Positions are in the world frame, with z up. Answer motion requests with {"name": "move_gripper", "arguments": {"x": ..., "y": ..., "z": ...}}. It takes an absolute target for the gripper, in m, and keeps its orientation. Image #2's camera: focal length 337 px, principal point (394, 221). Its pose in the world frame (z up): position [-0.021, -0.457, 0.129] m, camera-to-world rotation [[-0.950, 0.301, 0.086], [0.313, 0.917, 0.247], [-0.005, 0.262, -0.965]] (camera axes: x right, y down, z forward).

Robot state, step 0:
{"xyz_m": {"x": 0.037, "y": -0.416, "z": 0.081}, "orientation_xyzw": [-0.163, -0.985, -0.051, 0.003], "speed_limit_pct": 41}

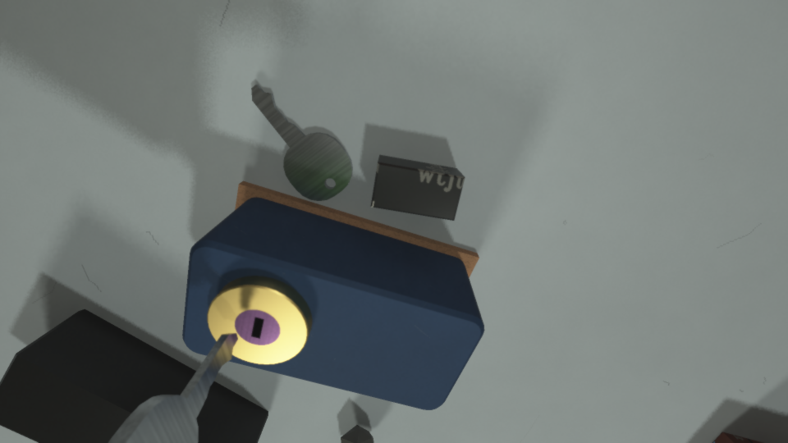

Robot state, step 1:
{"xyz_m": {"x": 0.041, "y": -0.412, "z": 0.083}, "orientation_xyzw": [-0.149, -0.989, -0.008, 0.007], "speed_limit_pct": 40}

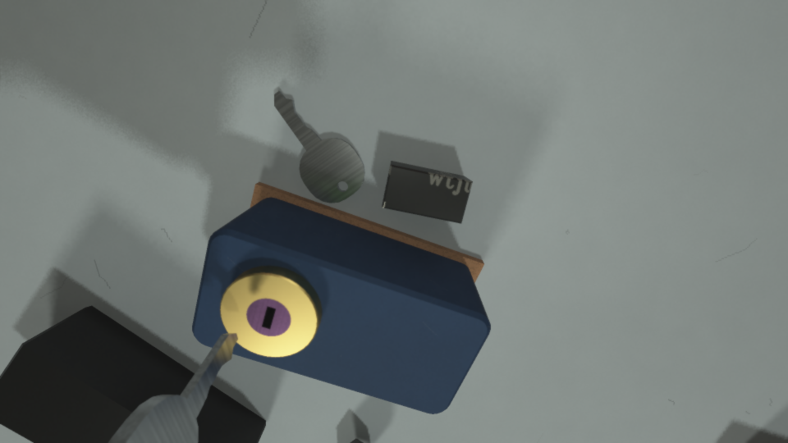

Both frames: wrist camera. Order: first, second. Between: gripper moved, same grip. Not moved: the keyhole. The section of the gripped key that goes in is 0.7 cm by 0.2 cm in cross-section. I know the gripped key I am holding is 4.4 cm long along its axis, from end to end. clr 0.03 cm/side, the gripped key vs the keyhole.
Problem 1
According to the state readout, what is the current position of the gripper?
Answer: {"x": 0.041, "y": -0.412, "z": 0.083}
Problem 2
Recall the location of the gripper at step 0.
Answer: {"x": 0.037, "y": -0.416, "z": 0.081}
